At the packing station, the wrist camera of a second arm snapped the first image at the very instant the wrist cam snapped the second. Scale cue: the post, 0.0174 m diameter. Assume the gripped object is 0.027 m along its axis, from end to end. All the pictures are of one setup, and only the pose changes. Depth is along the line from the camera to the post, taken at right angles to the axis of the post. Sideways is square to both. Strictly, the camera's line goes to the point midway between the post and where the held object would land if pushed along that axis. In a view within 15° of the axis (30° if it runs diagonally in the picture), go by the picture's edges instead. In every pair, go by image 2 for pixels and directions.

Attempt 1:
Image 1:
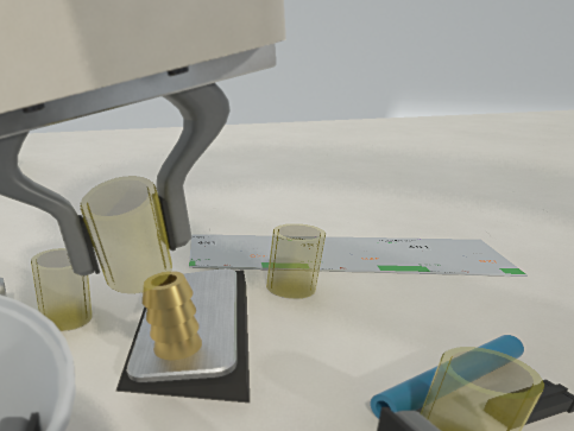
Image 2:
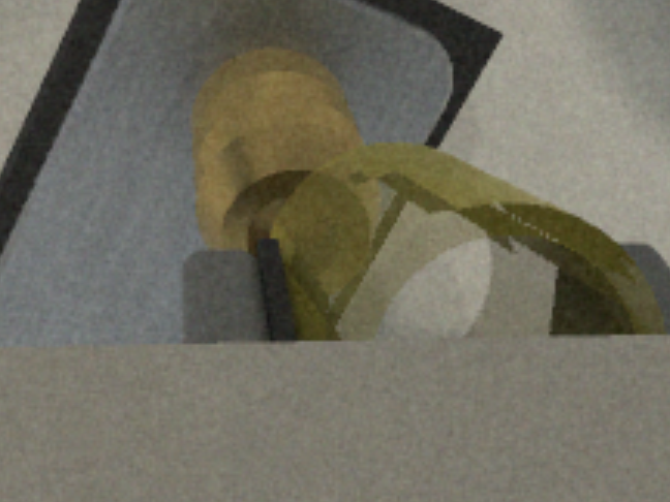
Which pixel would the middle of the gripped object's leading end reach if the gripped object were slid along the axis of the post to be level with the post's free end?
[378, 235]

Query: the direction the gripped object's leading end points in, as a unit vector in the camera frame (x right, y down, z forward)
[-0.14, -0.06, 0.99]

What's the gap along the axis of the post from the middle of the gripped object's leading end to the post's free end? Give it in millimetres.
5.9 mm

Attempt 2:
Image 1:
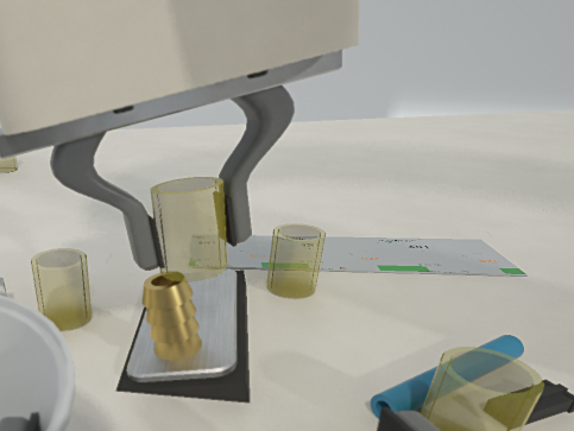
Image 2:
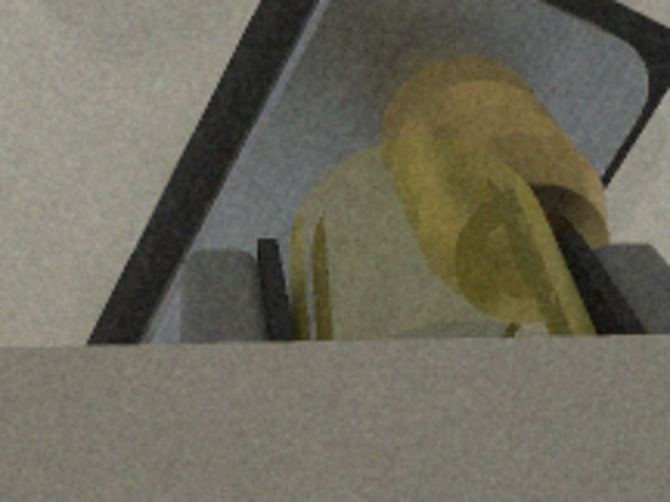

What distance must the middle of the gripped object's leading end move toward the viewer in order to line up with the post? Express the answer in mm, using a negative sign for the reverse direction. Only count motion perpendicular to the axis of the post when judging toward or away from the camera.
-5.6

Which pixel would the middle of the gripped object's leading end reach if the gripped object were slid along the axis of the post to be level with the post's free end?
[415, 247]

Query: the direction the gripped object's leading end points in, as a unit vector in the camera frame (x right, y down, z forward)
[0.03, -0.34, 0.94]

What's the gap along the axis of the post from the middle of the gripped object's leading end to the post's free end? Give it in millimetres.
1.1 mm

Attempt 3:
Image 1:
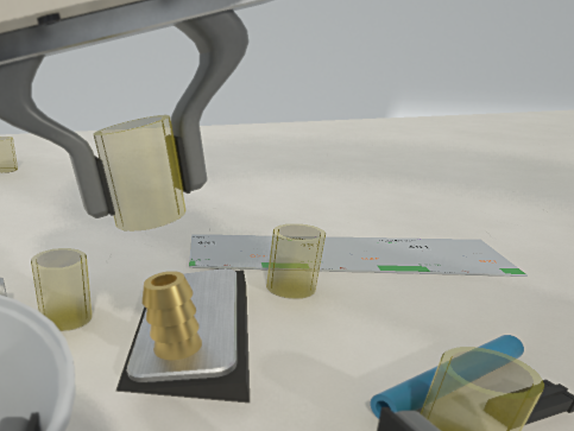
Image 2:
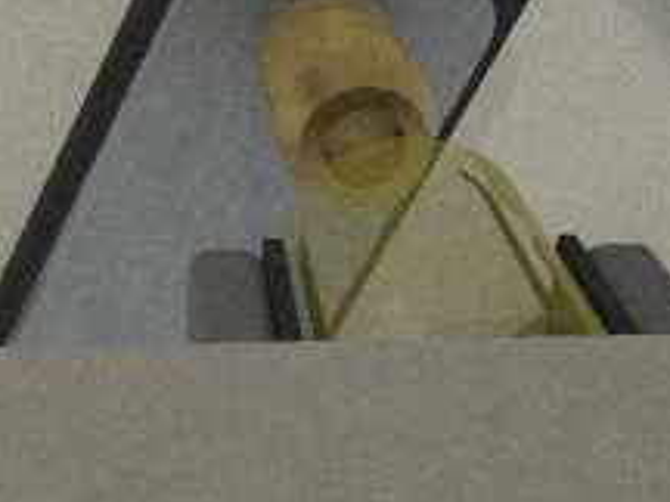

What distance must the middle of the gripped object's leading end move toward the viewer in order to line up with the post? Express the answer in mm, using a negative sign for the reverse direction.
0.0

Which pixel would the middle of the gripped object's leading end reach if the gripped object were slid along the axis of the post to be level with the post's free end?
[364, 149]

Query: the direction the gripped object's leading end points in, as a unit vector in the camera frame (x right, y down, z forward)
[-0.06, -0.33, 0.94]

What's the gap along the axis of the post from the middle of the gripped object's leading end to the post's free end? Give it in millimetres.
21.0 mm

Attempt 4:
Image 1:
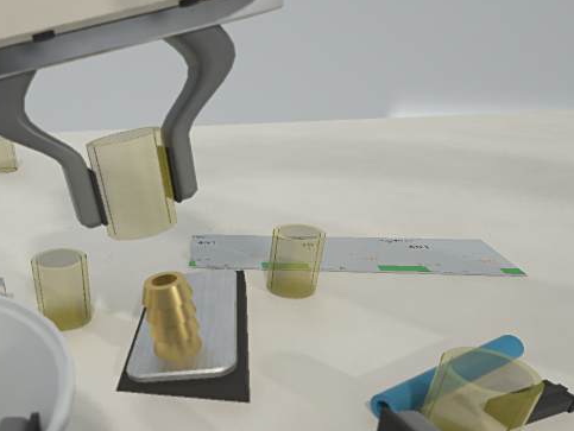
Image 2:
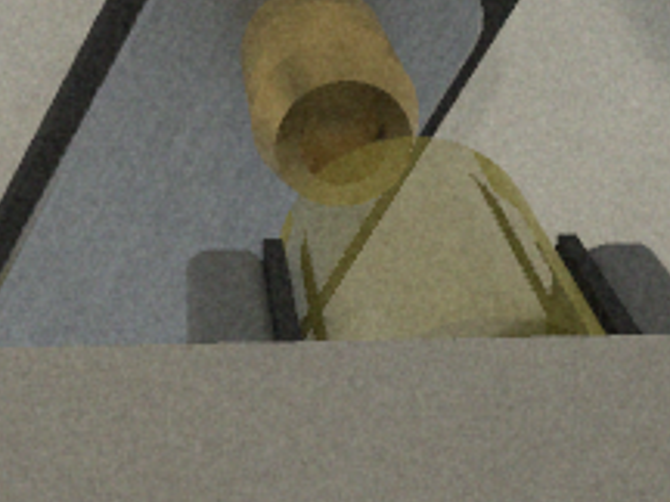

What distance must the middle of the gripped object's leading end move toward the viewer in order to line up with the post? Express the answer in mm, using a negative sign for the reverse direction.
2.6

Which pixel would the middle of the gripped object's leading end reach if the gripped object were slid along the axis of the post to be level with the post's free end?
[370, 160]

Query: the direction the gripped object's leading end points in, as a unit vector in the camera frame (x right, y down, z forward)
[-0.05, -0.33, 0.94]

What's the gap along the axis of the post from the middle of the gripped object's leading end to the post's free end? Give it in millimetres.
18.5 mm

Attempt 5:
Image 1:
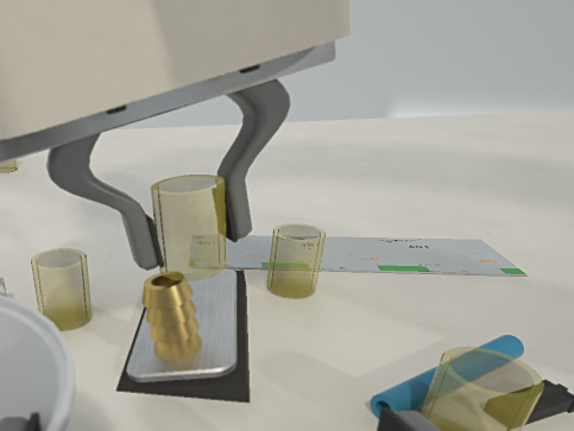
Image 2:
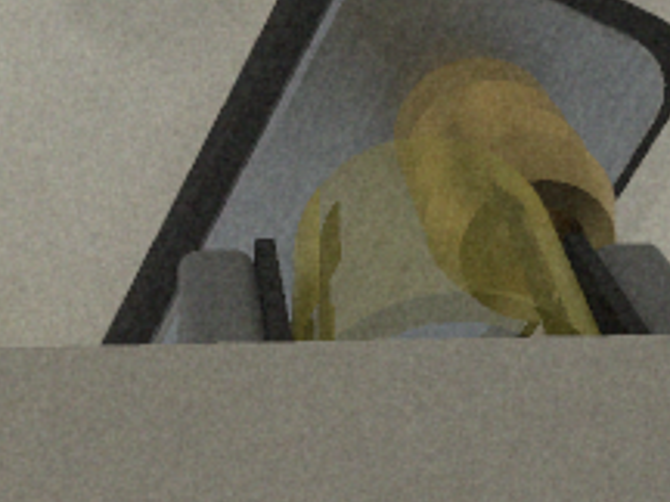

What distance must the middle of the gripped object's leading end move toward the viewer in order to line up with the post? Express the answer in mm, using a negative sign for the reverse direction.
-4.8

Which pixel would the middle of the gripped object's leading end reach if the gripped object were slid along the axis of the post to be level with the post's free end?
[419, 247]

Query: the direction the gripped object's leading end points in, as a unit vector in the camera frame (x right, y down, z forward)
[0.06, -0.28, 0.96]

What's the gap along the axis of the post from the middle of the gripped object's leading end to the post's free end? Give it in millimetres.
1.6 mm

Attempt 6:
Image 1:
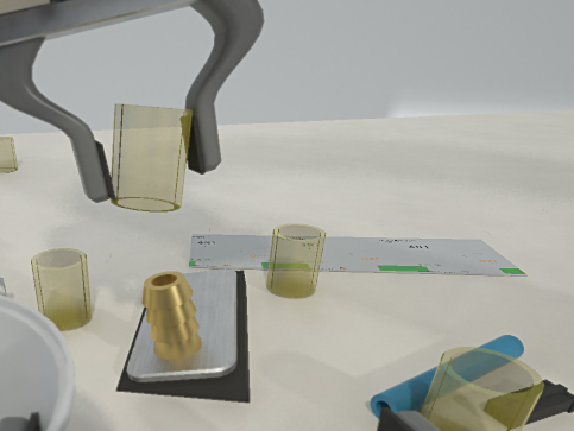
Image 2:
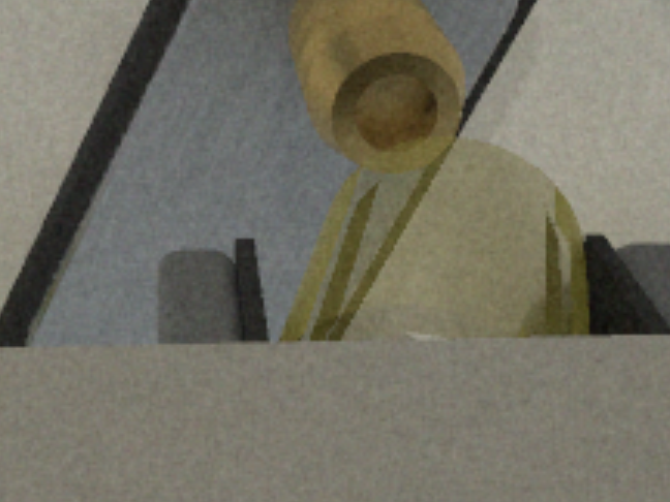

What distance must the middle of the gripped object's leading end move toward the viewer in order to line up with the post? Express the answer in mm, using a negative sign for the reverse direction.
2.2

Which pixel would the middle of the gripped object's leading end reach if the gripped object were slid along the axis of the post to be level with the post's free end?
[396, 134]

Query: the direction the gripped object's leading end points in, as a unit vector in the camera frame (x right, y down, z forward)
[0.24, -0.31, 0.92]

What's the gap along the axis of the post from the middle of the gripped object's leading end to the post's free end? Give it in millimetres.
25.0 mm
